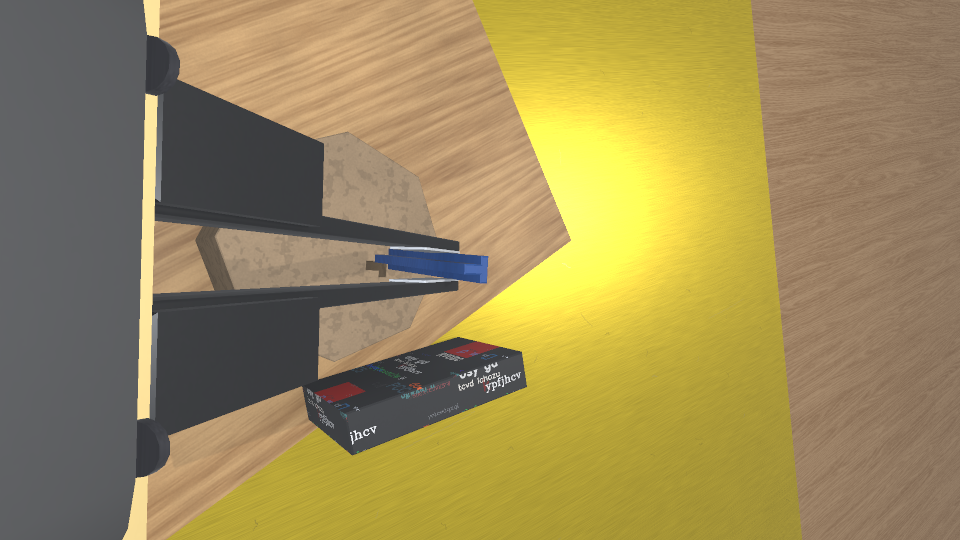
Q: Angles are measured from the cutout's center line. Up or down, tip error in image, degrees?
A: Up 3°
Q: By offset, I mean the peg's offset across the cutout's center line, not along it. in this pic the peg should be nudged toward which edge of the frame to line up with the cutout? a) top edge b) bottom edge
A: b
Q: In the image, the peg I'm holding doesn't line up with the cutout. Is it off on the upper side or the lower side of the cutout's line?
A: upper
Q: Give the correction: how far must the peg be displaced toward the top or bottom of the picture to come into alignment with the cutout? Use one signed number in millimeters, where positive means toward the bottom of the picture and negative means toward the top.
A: +3 mm
